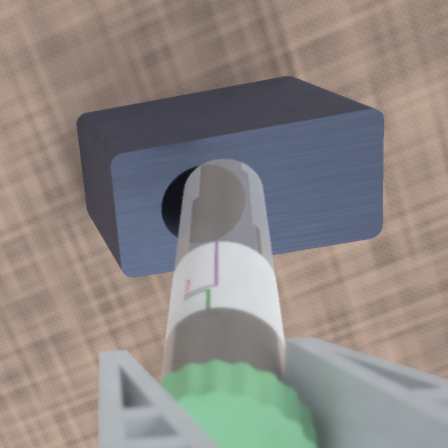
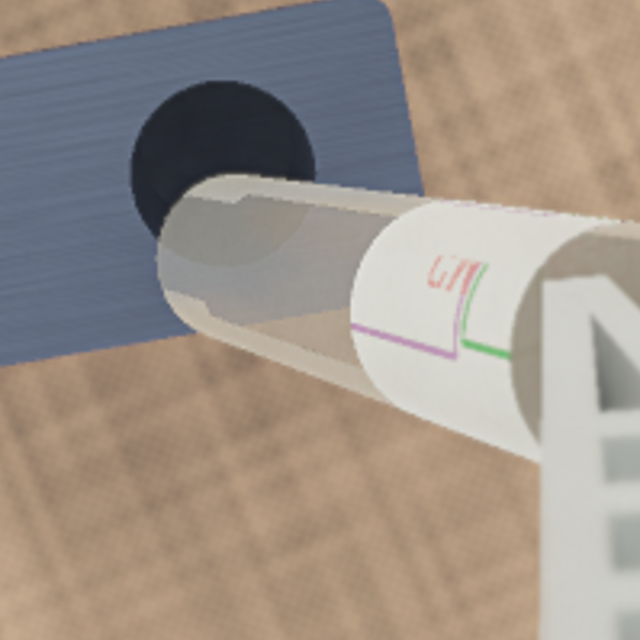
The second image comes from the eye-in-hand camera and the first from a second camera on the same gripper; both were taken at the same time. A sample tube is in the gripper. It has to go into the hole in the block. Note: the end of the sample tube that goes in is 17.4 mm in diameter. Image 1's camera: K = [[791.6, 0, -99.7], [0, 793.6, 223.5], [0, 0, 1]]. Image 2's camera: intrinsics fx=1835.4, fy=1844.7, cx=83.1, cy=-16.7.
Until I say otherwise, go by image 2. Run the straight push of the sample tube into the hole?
No. Tilt the sample tube's rear end 19 degrees left and 2 degrees down in the image, pivoting on its tip. Move the sample tube 8 mm up in the image. Then slide it straight in.
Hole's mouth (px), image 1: (203, 204)
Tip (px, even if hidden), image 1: (222, 192)
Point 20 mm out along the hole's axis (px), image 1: (231, 232)
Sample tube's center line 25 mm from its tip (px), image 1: (223, 232)
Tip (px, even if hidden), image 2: (231, 256)
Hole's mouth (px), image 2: (222, 173)
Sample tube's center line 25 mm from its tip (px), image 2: (323, 279)
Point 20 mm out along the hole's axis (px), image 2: (226, 190)
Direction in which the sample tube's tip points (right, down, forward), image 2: [-0.27, 0.06, 0.96]
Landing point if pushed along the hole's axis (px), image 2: (228, 240)
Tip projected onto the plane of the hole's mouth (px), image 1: (204, 176)
